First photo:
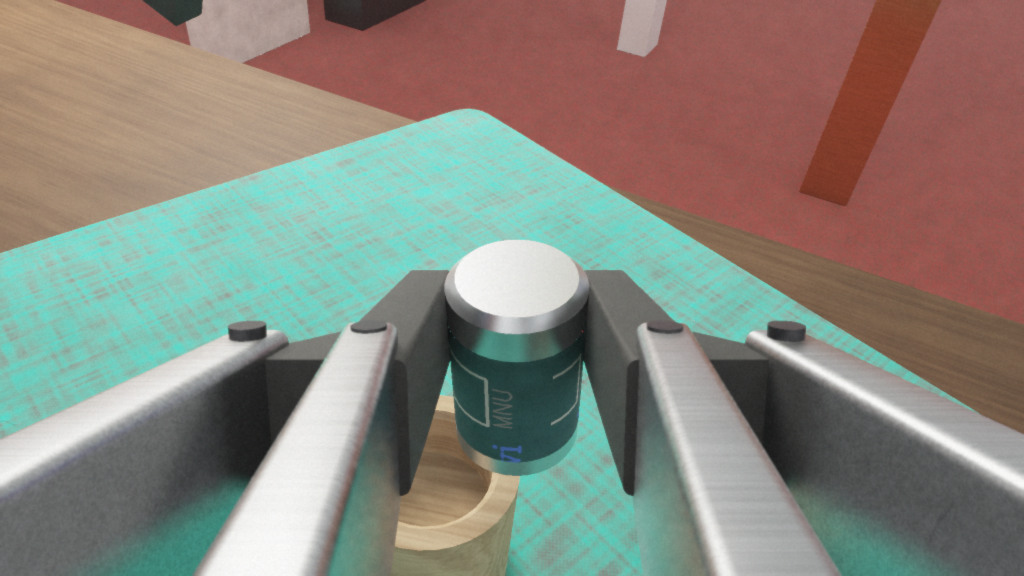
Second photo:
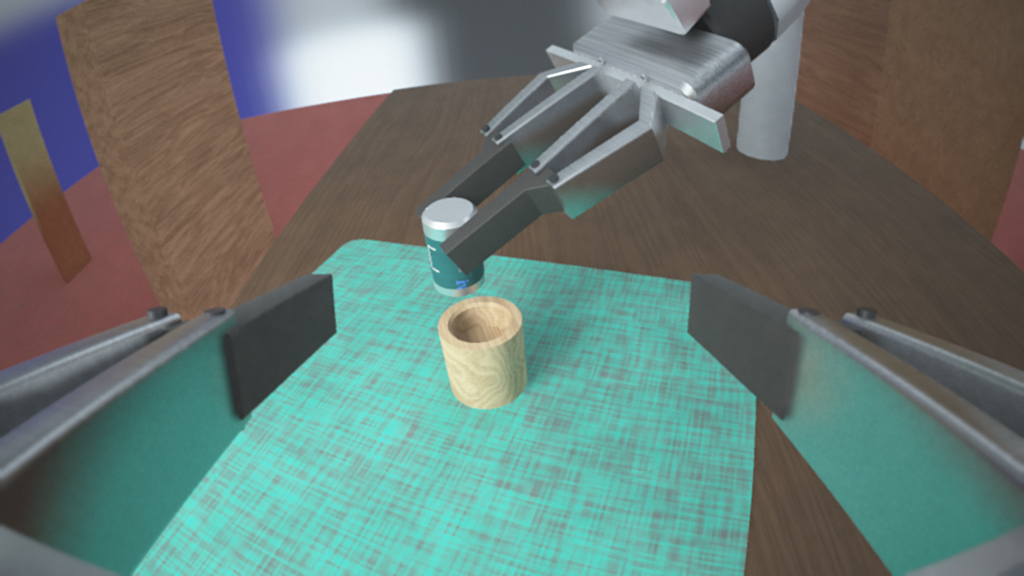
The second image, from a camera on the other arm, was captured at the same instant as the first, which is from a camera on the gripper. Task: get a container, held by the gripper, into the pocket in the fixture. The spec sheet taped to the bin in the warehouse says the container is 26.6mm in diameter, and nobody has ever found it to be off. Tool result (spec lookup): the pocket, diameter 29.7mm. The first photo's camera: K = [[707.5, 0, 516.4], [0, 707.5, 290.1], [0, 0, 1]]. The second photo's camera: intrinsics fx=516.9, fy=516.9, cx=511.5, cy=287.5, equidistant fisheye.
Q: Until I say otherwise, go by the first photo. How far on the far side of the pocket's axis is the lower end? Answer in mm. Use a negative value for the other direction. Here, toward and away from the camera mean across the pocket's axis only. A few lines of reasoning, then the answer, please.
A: The first photo: lower end at (516, 431), pocket at (428, 464)
The second photo: lower end at (459, 282), pocket at (479, 321)
Let g be the gap along the axis, d the offset away from the first photo's camera, and s the offset to the right in the first photo
s ≈ 19.3 mm
In the first photo it looks 6.8 mm out along the axis: 0.58 g + 0.81 d - 0.08 s = 6.8
In the second photo it looks 21.3 mm out along the axis: 0.78 g - 0.2 d + 0.59 s = 21.3
Solving: g = 13.0 mm, d = 1.0 mm
Answer: 1.0
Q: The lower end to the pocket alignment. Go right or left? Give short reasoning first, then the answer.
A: Lower end at (516, 431), pocket at (428, 464)
Gap along the axis ≈ 13.0 mm
Pushed straight in, it lands at (512, 466)
Its miss has a component of 83.3 px right
Scale that way ≈ 4.31 px/mm
Offset = 83.3 / 4.31 = 19.3 mm
Answer: Left
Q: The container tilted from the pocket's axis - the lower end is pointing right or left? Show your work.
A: Lower end at (516, 431)
30 mm back along its center line: (516, 331)
If it were straight, that would be at (530, 333)
The difference has a component of 13.2 px left
At about 5.14 px/mm, that's 13.2 / 5.14 = 2.6 mm
Its top leans asin(2.6 / 30) = 5° that way, so its lower end points right
Answer: Right
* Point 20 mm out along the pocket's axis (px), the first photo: (429, 408)
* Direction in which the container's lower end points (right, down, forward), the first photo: [0.00, 0.77, 0.64]
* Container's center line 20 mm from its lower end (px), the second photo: (455, 251)
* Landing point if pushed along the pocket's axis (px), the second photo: (463, 302)
